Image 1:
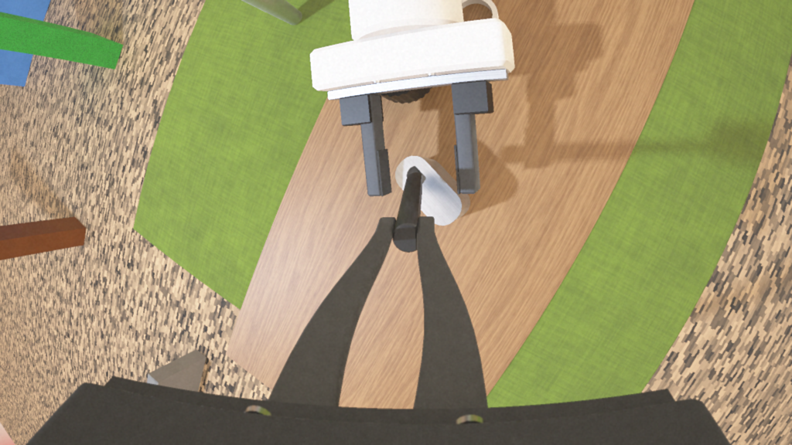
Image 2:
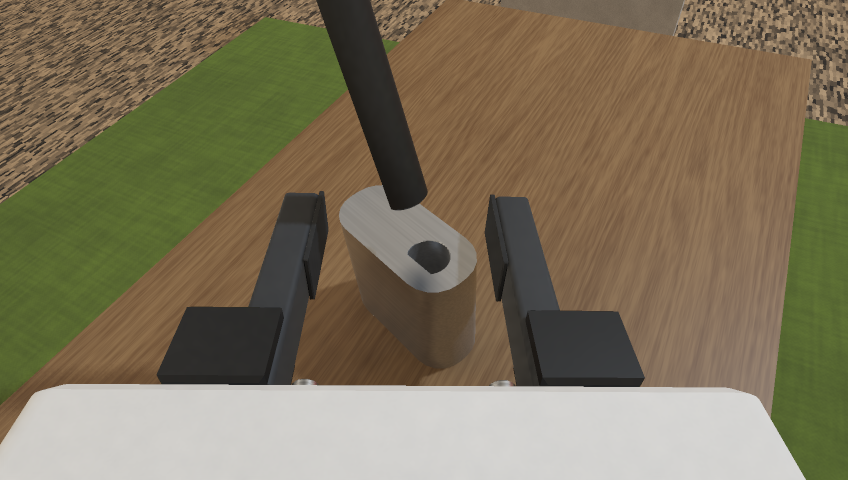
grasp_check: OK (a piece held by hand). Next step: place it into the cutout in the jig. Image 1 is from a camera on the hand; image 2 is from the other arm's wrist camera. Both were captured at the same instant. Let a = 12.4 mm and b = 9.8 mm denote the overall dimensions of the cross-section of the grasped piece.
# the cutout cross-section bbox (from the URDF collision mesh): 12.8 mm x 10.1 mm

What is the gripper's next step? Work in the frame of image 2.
Swing the piece's rear end 10° right and 15° towards the camera, pivoting on its tip. Twist it 43° counterclockwise, as seen from its rear end. Shift the piece 4.4 mm right and 4.7 mm towards the camera. Then slide it straight in.
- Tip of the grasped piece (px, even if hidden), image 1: (416, 182)
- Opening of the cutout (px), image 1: (416, 175)
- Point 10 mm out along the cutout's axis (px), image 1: (412, 175)
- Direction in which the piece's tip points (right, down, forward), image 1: [0.07, -0.34, 0.94]
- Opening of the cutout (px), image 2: (428, 256)
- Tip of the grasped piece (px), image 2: (406, 198)
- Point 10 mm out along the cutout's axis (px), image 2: (426, 234)
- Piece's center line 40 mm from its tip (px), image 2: (357, 51)
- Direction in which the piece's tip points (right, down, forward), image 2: [0.26, 0.80, 0.55]
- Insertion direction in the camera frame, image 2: [0.07, 0.66, 0.75]
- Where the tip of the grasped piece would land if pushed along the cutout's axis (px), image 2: (412, 246)
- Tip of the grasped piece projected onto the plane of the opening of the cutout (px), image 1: (423, 182)
